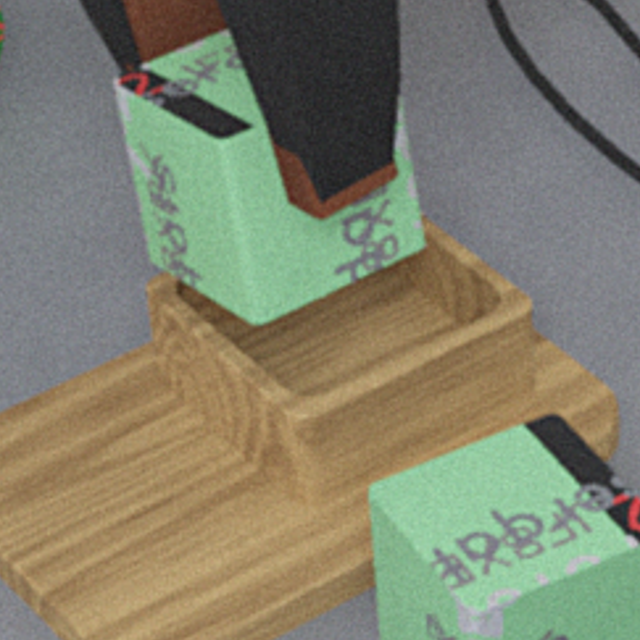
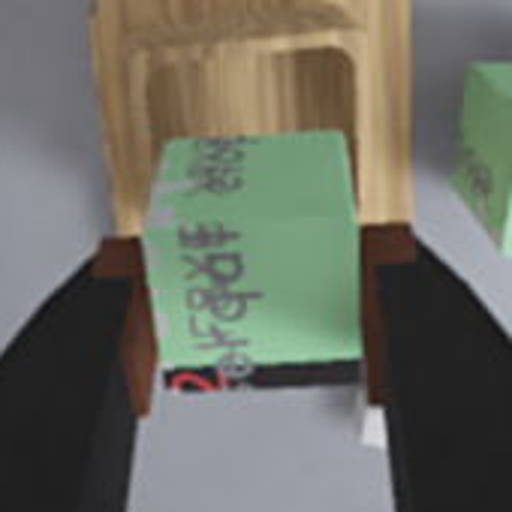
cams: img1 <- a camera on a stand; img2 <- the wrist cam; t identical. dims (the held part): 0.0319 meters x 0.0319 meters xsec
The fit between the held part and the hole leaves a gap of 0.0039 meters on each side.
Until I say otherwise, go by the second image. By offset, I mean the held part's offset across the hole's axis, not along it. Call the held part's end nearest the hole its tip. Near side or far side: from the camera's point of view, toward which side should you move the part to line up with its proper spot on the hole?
Near side
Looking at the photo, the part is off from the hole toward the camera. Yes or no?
No
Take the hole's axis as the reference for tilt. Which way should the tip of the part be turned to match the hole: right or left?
Left
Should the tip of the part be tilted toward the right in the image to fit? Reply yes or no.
no
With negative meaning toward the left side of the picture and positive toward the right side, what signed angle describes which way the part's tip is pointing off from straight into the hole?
+9.1°
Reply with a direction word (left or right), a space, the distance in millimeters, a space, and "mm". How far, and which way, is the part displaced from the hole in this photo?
left 3.1 mm
